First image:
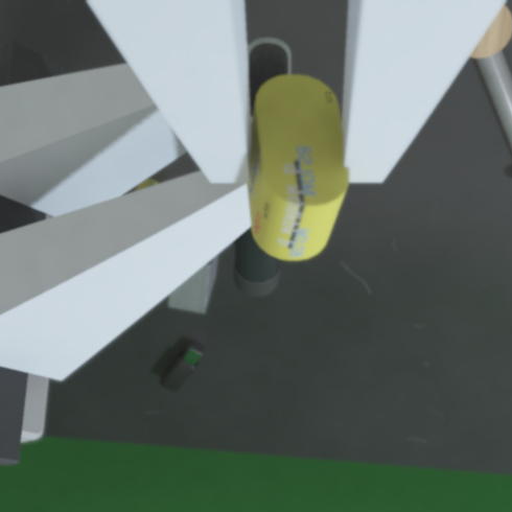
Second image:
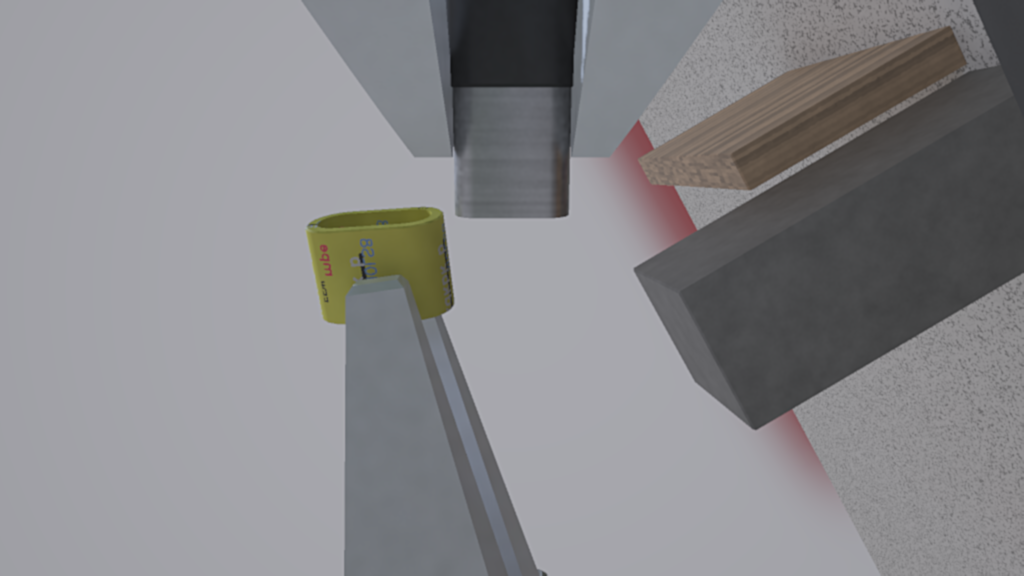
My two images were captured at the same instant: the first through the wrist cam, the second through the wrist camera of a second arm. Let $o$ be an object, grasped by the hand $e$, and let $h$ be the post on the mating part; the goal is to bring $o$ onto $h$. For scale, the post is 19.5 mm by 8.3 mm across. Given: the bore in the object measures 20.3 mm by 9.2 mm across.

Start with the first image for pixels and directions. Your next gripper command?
Swing the object's tail end 4° left and 6° to the near side, pivoting on its leading end. Roll it 6° clockwise, as seen from its tail end. Move the object 5 mm left and 24 mm to the far side. Then guide it straight on.
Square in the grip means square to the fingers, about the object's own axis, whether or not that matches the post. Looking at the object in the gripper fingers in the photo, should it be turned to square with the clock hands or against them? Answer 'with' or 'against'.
with
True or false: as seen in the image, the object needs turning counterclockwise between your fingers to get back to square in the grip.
False
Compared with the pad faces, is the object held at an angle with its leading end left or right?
left
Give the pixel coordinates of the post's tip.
[268, 82]
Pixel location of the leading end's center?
[286, 198]
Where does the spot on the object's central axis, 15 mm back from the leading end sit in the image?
[299, 145]
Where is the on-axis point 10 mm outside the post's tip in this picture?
[270, 47]
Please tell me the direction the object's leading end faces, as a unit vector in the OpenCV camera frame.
[-0.14, 0.43, 0.89]
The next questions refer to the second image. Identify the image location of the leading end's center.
[374, 218]
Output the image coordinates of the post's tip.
[511, 213]
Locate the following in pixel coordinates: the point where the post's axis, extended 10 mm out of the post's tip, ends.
[511, 270]
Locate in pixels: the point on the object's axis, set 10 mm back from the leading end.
[382, 272]
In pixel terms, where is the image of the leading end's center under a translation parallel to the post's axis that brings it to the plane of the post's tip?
[373, 210]
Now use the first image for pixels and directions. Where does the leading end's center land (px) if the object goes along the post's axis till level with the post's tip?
[285, 201]
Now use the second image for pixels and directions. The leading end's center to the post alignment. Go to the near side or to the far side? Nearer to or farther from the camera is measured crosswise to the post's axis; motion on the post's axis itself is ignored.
near side
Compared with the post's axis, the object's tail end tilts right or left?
right
